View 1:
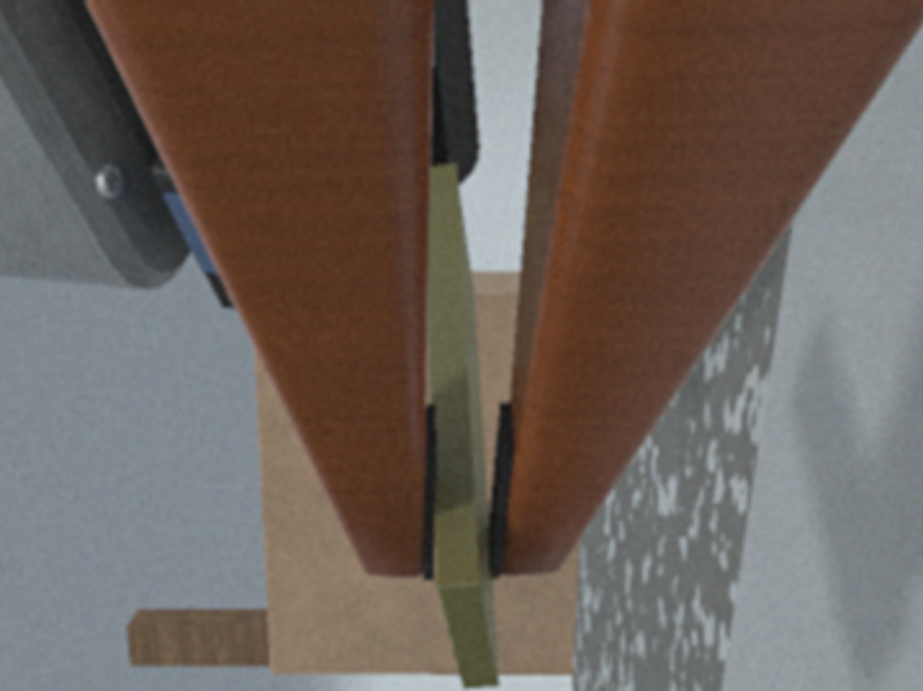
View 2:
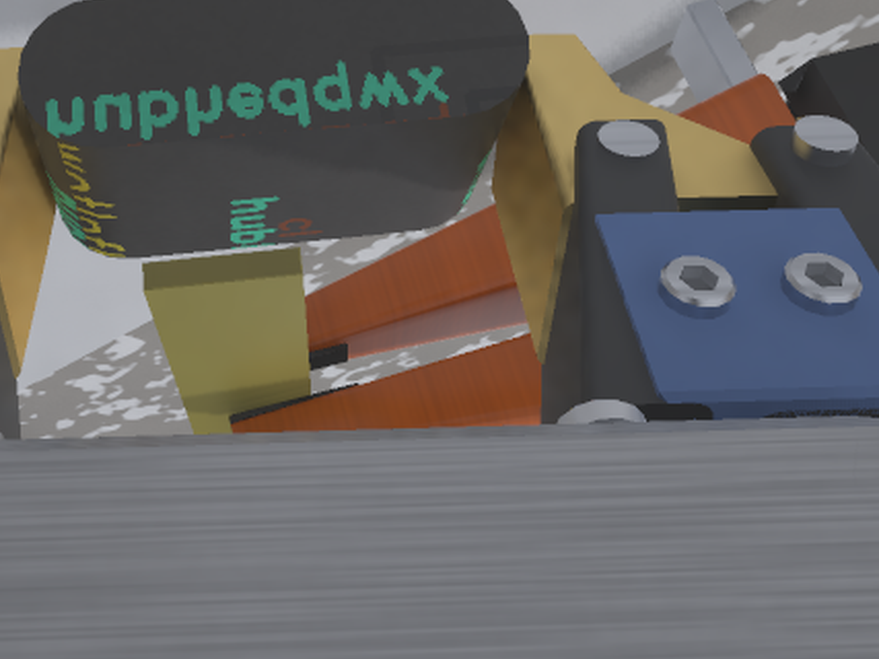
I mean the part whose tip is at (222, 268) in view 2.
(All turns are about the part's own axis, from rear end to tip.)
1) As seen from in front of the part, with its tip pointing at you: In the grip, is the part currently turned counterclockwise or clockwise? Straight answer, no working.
Clockwise

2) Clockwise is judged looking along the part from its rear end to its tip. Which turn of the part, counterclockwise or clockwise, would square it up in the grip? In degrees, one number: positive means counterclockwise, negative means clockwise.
-8.9

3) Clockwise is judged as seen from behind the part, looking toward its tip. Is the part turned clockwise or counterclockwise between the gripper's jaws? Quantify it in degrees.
8.9 degrees counterclockwise

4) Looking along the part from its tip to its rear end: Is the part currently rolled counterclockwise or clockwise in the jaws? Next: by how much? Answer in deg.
8.9 degrees clockwise
